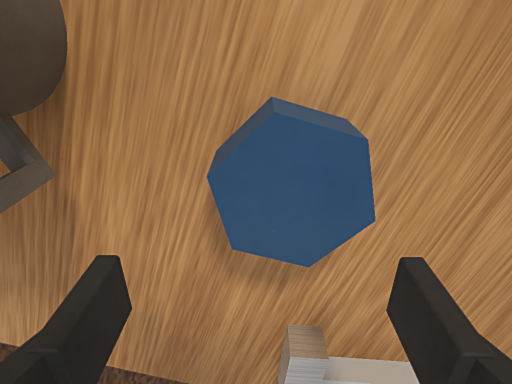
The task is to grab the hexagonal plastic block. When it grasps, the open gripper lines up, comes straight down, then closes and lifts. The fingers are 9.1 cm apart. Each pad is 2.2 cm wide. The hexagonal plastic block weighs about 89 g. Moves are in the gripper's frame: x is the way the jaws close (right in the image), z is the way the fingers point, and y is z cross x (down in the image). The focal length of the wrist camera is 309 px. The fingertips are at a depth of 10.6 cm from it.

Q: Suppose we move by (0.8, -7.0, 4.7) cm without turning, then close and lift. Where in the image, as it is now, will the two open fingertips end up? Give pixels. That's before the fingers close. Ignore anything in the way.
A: (160, 53) and (401, 53)

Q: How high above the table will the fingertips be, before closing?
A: 1.1 cm

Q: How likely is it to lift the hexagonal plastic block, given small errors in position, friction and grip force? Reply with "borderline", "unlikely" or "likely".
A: unlikely

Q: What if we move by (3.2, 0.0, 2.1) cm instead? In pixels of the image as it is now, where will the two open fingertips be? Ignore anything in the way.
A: (226, 246) and (452, 248)

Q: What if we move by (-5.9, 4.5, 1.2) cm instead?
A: (25, 339) and (228, 341)
